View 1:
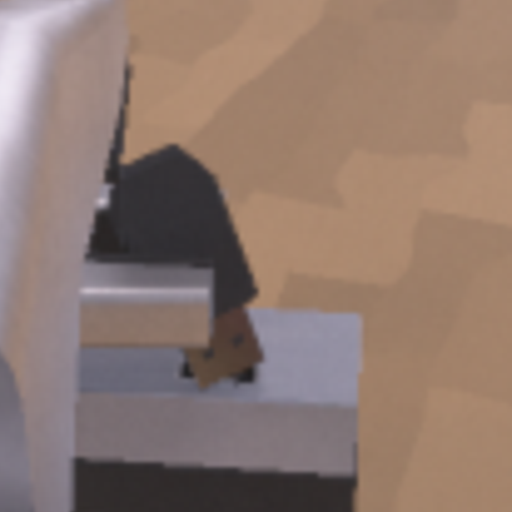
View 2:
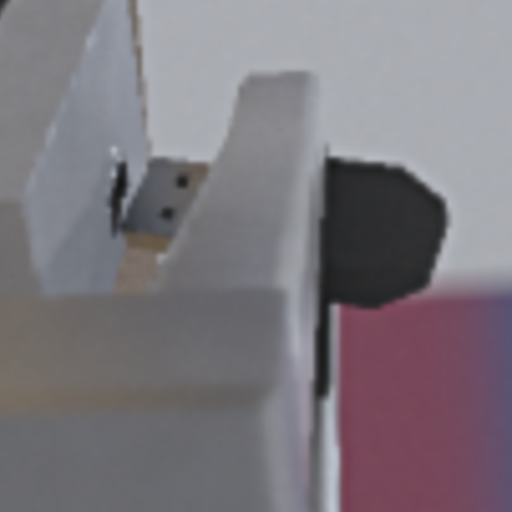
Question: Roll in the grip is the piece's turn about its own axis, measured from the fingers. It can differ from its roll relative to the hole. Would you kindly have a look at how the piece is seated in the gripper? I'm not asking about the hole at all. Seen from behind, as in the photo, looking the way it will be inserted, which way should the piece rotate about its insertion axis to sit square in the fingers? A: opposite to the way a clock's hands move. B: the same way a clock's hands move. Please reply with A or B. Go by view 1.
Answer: B
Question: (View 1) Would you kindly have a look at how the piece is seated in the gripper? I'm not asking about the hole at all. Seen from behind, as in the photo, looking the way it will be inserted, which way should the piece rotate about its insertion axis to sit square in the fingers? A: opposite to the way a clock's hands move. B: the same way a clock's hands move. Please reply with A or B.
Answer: B
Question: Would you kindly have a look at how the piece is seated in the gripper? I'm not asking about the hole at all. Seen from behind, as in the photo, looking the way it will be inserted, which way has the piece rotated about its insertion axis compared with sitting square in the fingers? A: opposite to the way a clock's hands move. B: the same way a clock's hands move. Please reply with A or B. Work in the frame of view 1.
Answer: A
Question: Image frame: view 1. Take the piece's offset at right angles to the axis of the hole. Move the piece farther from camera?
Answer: Yes
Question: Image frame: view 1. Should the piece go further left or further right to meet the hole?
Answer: left
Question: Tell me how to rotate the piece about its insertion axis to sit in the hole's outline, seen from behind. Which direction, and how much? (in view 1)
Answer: Clockwise, 24 degrees
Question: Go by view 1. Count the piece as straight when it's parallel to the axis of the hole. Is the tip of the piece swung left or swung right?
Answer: It's swung right.
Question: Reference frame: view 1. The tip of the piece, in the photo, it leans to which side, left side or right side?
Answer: right
